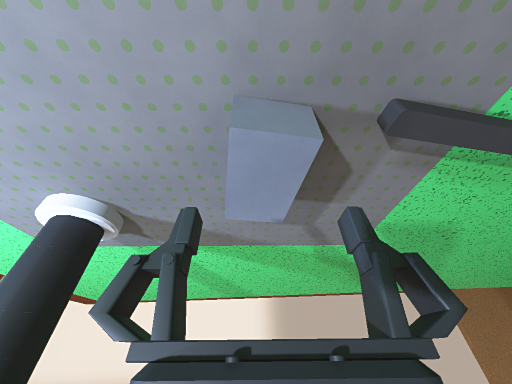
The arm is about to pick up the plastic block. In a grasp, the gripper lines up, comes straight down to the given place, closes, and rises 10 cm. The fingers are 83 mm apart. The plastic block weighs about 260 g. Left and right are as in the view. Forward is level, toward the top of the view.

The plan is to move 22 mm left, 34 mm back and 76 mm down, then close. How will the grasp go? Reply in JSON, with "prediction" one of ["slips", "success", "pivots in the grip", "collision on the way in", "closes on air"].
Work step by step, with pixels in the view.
Open fingertips: [199, 167] and [284, 167]
Their height above the table: 11 mm
Way in: a finger hits the plastic block at [297, 186].
Answer: {"prediction": "collision on the way in"}

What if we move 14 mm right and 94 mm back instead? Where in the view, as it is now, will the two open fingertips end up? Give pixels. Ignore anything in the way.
[236, 268] and [322, 267]

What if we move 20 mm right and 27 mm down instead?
[237, 181] and [359, 180]
